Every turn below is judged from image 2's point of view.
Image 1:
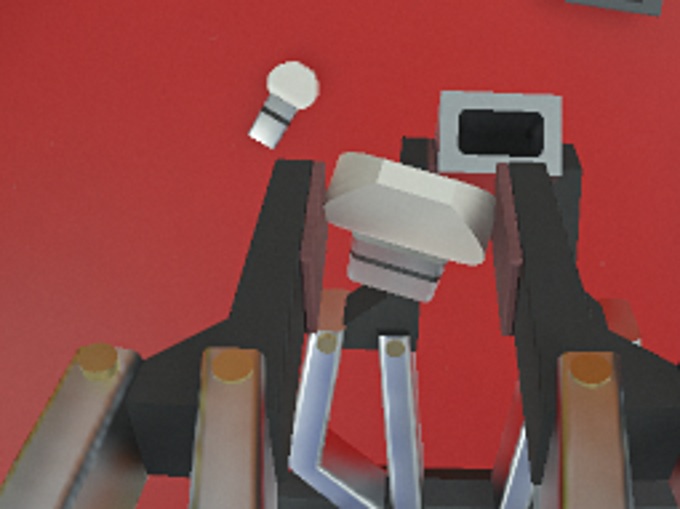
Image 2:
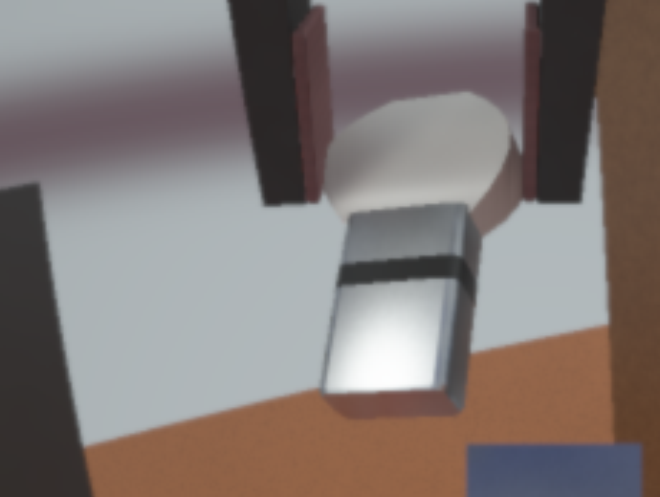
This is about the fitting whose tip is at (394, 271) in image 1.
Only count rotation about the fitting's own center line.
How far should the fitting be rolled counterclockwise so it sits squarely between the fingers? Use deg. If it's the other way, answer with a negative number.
-16
